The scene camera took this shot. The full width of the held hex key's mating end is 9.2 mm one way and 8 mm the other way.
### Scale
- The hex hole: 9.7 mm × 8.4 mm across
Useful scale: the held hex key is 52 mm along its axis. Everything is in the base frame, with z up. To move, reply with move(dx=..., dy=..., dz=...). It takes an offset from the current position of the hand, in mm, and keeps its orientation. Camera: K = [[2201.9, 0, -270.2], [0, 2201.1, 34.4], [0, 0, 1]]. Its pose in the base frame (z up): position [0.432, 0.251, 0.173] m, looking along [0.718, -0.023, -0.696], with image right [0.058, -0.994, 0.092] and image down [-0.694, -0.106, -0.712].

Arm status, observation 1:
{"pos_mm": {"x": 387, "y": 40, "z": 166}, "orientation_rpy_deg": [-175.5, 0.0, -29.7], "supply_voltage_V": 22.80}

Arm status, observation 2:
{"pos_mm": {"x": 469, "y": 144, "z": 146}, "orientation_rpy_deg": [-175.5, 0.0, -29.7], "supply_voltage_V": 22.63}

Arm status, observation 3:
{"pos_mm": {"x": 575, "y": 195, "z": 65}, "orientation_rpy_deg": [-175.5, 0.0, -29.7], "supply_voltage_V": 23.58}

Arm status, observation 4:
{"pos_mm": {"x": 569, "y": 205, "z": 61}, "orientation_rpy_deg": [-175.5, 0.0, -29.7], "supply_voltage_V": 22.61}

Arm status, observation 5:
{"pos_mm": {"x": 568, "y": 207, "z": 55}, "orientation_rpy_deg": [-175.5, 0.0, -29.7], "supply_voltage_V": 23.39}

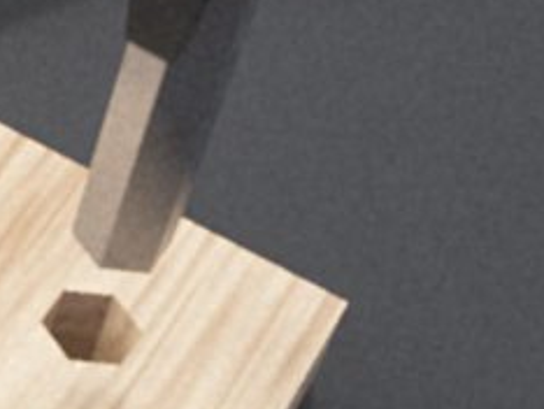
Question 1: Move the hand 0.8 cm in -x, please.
move(dx=-8, dy=0, dz=0)
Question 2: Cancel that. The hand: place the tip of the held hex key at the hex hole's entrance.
move(dx=0, dy=0, dz=-12)
